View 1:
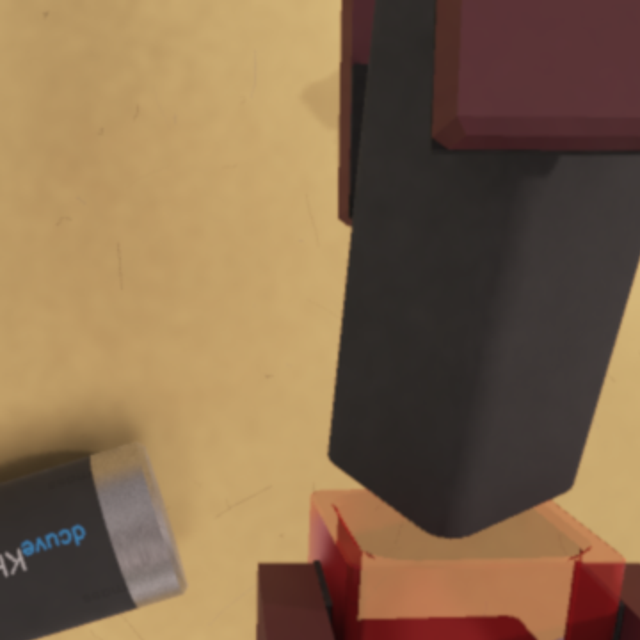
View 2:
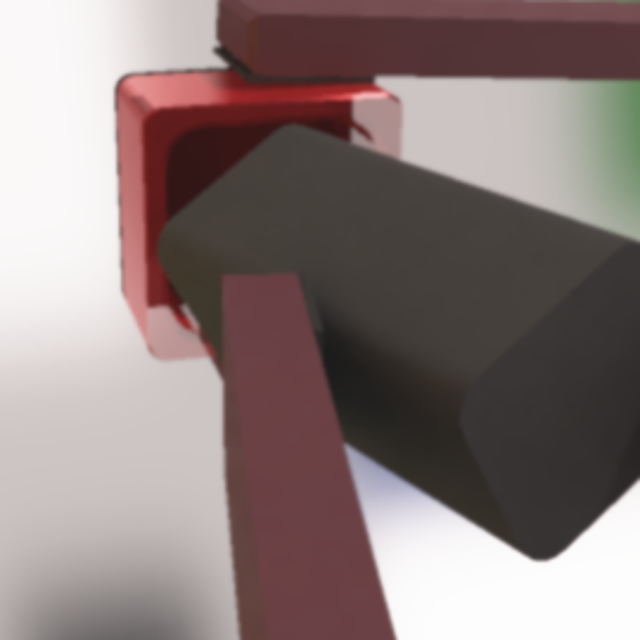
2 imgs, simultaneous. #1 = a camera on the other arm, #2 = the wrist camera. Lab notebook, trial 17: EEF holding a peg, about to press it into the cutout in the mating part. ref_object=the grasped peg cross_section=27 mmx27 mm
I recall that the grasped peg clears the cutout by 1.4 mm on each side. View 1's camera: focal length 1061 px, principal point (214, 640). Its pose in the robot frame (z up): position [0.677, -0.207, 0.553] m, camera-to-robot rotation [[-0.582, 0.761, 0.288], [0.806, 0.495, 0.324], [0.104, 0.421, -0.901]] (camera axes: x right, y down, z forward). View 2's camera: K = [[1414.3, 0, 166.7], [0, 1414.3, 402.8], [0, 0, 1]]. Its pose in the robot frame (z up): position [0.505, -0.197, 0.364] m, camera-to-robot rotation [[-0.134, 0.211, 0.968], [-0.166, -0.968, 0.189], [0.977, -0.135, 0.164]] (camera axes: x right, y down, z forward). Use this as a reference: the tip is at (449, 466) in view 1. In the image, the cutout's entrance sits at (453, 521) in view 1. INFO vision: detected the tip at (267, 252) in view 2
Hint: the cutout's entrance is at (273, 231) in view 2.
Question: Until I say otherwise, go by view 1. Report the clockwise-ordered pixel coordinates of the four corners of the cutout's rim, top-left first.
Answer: (332, 494), (521, 491), (598, 553), (371, 558)
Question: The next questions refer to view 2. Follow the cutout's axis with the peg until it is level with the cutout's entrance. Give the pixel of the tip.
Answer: (254, 237)
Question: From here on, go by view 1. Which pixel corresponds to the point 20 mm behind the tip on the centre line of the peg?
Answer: (475, 334)
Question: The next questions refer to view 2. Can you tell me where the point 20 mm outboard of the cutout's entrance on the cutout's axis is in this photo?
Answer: (313, 276)
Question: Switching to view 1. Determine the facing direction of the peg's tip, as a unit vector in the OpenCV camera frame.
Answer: [-0.02, 0.74, 0.67]
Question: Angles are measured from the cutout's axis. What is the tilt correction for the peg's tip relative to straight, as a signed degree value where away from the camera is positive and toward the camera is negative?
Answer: -18°
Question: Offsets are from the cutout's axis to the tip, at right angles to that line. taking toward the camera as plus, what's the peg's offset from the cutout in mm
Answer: -2.4 mm
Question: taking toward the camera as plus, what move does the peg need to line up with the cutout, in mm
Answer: +2.4 mm
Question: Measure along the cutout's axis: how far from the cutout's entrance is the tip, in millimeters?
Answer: 7.2 mm
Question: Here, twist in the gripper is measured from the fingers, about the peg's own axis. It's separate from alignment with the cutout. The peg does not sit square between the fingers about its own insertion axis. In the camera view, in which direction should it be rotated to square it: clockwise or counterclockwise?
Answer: Clockwise
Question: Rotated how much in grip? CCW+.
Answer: +30°
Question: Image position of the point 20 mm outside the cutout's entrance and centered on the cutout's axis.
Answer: (467, 378)
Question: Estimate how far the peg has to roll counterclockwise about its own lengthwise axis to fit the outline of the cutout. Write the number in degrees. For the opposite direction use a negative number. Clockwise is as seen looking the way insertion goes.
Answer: -30
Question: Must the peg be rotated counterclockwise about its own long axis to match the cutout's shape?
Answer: no
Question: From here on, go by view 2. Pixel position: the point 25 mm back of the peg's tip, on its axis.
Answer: (381, 307)
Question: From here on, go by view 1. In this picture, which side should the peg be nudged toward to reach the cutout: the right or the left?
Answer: It should be nudged toward the right.
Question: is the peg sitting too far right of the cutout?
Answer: no
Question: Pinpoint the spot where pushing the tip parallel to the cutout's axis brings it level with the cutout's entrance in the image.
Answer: (444, 516)
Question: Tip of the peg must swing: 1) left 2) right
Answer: 2
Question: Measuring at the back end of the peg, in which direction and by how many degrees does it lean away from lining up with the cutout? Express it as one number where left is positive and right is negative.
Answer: -5°
